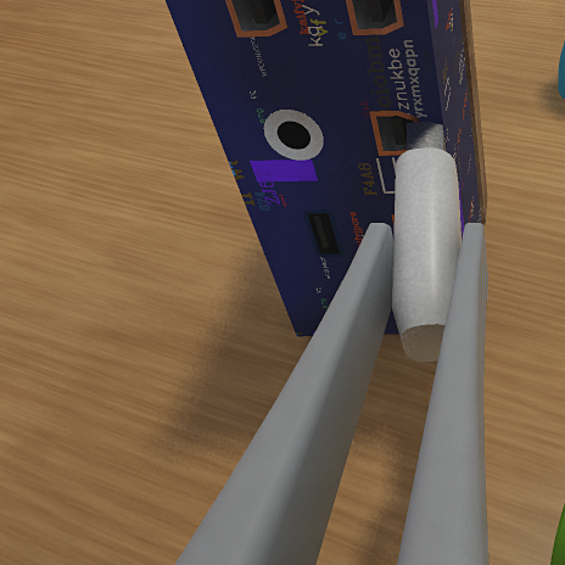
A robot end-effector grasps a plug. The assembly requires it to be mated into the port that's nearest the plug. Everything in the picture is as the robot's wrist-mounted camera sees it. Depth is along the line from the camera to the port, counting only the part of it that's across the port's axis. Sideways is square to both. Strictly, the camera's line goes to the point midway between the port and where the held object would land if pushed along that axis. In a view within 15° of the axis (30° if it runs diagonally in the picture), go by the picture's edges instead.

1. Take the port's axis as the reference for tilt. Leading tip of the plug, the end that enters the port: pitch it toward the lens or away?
Away
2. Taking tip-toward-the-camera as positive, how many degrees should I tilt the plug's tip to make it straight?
-7 degrees
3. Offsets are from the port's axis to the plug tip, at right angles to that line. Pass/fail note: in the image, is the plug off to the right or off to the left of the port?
Off to the right
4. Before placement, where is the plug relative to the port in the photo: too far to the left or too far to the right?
It's too far to the right.
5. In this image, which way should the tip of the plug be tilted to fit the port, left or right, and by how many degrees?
Right, 9 degrees
